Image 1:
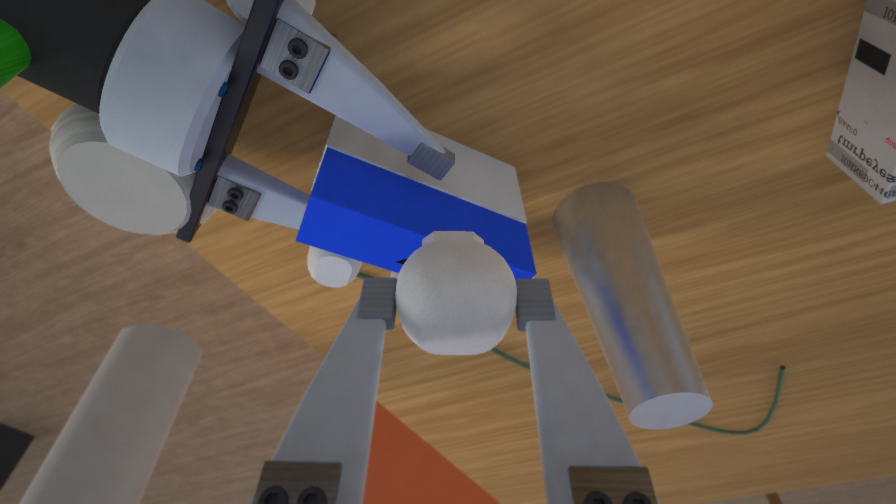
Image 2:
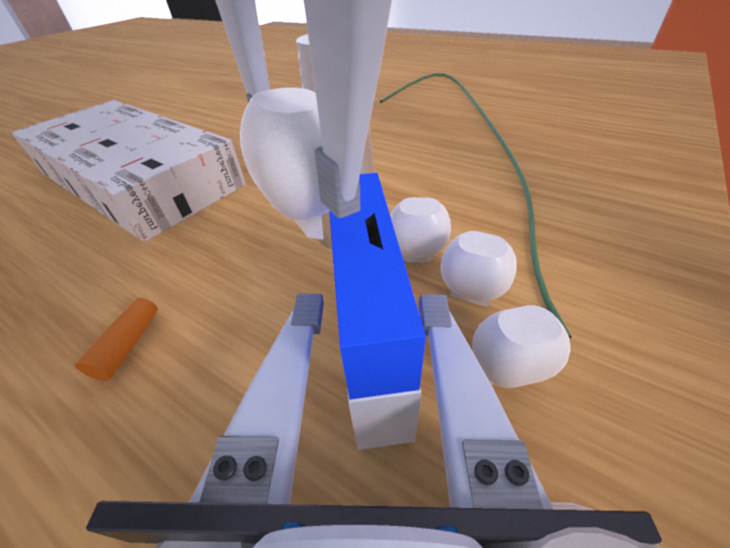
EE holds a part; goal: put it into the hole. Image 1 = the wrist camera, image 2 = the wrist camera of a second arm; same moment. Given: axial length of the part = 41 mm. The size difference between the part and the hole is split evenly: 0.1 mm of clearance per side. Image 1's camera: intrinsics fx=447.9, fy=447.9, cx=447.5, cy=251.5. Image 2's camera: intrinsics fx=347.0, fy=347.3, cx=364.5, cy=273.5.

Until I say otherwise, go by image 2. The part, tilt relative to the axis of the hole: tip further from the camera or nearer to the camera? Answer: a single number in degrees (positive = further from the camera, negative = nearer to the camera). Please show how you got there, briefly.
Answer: If it were straight, the part would be seen about 54° from end-on
It's seen about 56° from end-on
Its tail end leans 56 - 54 = 2° further from the camera, so its tip points nearer to the camera
So: -2
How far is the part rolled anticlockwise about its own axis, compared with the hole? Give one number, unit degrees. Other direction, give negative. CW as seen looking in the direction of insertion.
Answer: +24
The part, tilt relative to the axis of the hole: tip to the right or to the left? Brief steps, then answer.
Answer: Tip at (305, 226)
30 mm back along its center line: (294, 139)
If it were straight, that would be at (286, 141)
The difference has a component of 7.5 px to the right
At about 3.52 px/mm, that's 7.5 / 3.52 = 2.1 mm
Its tail end leans asin(2.1 / 30) = 4° that way, so its tip points to the left
So: left
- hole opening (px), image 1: (423, 266)
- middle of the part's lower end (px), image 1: (453, 234)
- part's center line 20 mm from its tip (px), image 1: (455, 281)
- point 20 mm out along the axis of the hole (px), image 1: (422, 308)
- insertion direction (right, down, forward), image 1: [-0.02, -0.70, 0.71]
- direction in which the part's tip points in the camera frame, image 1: [-0.02, -0.76, 0.65]
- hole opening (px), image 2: (373, 230)
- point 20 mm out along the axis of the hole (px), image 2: (370, 180)
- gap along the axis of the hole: 4.8 mm
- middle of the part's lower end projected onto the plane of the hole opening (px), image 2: (307, 237)
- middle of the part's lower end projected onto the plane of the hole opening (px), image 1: (452, 225)
